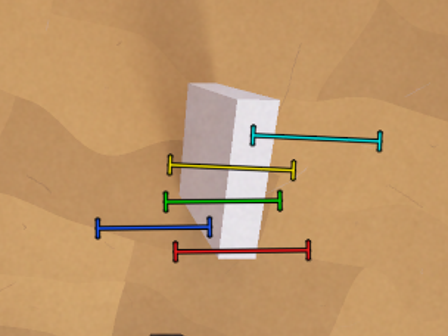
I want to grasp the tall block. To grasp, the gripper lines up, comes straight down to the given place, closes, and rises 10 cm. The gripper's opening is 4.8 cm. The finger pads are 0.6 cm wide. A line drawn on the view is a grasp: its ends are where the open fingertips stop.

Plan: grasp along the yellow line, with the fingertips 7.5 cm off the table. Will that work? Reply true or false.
true
